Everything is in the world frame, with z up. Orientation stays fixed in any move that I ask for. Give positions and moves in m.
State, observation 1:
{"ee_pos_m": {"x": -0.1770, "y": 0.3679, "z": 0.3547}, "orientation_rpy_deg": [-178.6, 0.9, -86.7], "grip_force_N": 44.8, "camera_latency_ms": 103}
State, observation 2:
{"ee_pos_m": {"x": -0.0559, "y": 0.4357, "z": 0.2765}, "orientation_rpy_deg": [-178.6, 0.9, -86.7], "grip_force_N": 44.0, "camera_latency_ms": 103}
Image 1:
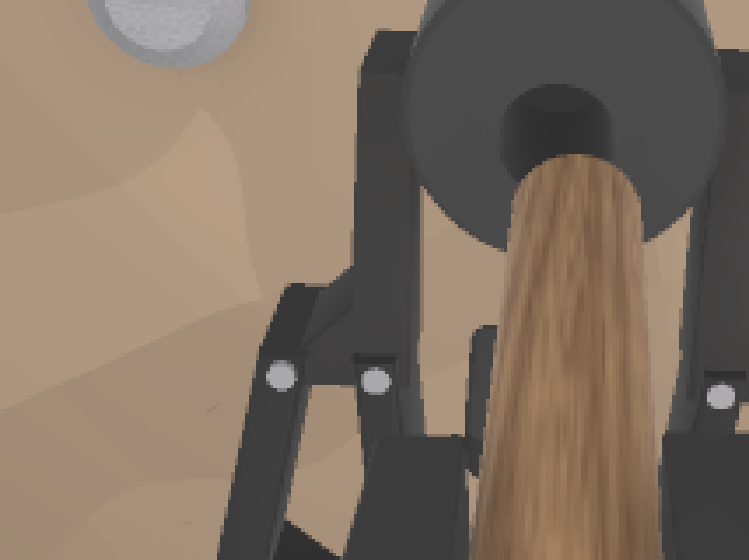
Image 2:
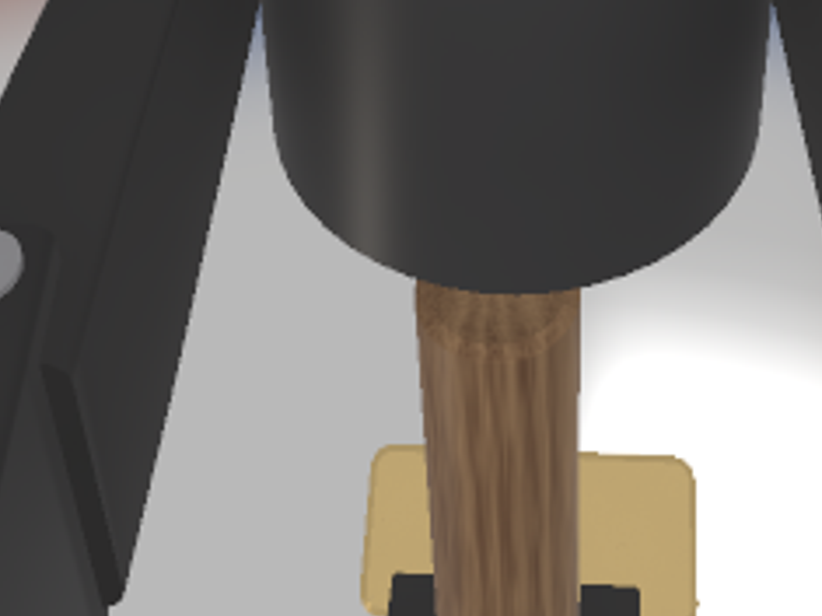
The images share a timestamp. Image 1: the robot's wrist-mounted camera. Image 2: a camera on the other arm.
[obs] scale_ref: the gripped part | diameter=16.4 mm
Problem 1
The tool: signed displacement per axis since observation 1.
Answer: {"x": 0.1211, "y": 0.0678, "z": -0.0782}
